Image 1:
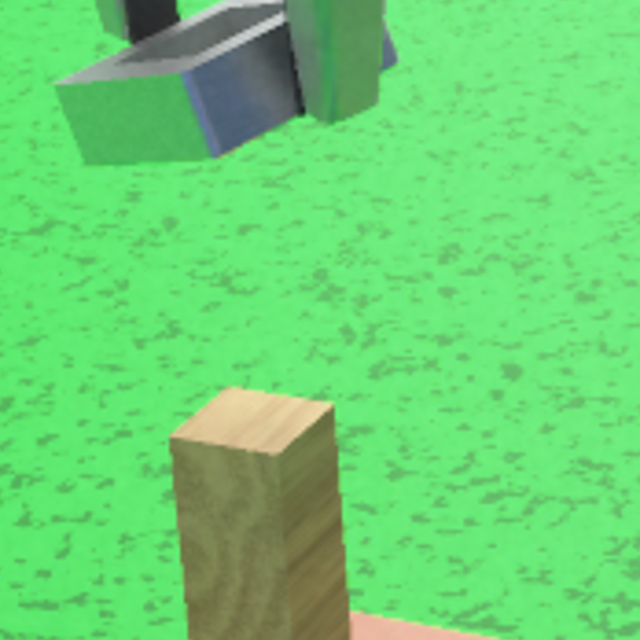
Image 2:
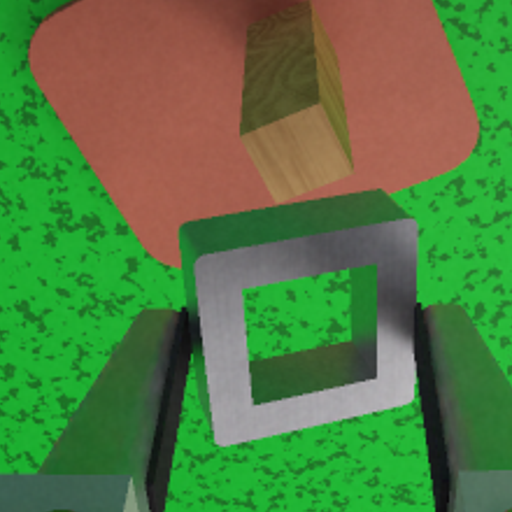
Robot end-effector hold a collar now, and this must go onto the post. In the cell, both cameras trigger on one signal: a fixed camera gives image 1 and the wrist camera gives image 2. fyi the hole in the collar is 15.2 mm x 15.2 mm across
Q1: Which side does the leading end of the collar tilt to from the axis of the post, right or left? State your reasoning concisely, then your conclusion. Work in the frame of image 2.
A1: Leading end at (289, 298)
10 mm back along its center line: (316, 340)
If it were straight, that would be at (291, 353)
The difference has a component of 25.4 px right
At about 9.06 px/mm, that's 25.4 / 9.06 = 2.8 mm
Its rear end leans asin(2.8 / 10) = 16° that way, so its leading end points left
Answer: left

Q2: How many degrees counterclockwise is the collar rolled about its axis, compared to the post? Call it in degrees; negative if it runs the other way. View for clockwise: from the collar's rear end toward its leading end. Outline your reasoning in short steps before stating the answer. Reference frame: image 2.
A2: Across its leading end, its midline runs from (187, 319) to (386, 279)
Matched to the post, that would run from (200, 352) to (379, 245)
So it's rolled about 23° clockwise
Answer: -23

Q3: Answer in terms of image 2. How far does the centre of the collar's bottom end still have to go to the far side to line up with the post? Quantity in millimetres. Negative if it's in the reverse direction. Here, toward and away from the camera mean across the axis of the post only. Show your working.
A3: Image 2: leading end at (289, 298), post at (297, 155)
Image 1: leading end at (242, 115), post at (252, 419)
Let g be the gap along the axis, d the offset away from image 2's camera, and s the offset to the right in image 2
s ≈ -1.7 mm
In image 2 it looks 17.0 mm out along the axis: 0.48 g + 0.88 d + 0.01 s = 17.0
In image 1 it looks 30.4 mm out along the axis: 0.9 g + 0.25 d + 0.34 s = 30.4
Solving: g = 34.2 mm, d = 0.7 mm
Answer: -0.7

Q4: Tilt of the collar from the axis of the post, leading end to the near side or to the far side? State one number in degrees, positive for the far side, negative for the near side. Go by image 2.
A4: 8

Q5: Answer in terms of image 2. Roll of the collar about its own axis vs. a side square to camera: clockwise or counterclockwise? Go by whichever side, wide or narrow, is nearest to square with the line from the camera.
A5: clockwise
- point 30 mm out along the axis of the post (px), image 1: (229, 152)
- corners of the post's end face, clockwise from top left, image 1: (168, 436), (228, 386), (334, 403), (276, 454)
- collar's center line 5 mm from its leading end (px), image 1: (224, 69)
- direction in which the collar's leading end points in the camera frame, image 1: [0.33, 0.90, 0.29]
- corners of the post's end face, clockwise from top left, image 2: (239, 136), (320, 103), (354, 173), (276, 204)
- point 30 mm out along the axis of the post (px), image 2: (302, 273)
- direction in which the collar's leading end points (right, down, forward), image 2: [-0.32, -0.50, 0.81]
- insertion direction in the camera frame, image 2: [-0.04, -0.64, 0.77]
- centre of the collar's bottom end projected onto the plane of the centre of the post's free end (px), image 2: (286, 160)
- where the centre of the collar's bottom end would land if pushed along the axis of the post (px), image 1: (267, 422)

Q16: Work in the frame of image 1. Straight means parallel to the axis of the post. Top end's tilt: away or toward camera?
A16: away
